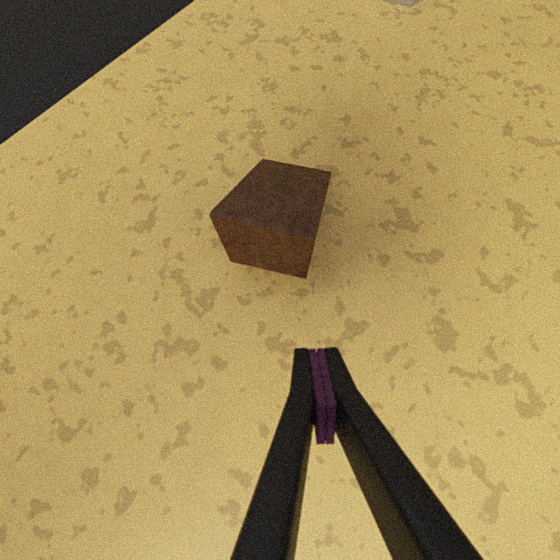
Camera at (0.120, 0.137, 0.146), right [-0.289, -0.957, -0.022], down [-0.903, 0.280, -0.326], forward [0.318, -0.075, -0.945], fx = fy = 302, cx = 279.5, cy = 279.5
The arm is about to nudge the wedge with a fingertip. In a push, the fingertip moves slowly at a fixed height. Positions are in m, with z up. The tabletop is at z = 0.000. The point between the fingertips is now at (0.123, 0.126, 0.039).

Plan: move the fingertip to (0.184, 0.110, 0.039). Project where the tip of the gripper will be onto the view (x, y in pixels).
(303, 205)

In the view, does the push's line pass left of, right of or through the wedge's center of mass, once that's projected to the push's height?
Right of it

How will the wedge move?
It slides, and turns counterclockwise by about 20° (seen from above).
